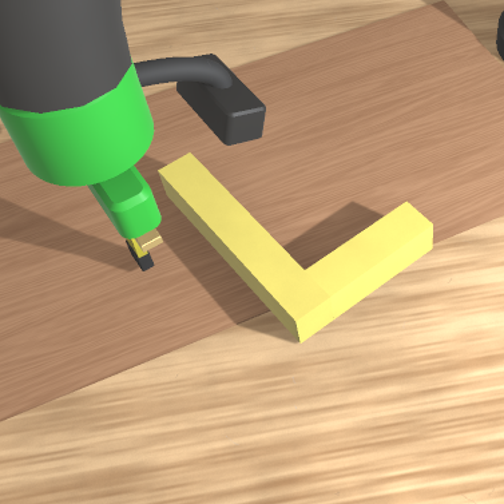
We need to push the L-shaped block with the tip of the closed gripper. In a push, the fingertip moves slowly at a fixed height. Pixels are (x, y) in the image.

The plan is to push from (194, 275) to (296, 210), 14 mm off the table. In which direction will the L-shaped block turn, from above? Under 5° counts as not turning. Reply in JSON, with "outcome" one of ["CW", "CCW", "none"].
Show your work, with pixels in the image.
In the image, it goes mostly right.
The center of mass is at (285, 247).
The push's line passes above the center of mass.
Pushing right, above the center of mass, turns it clockwise.
Answer: {"outcome": "CW"}
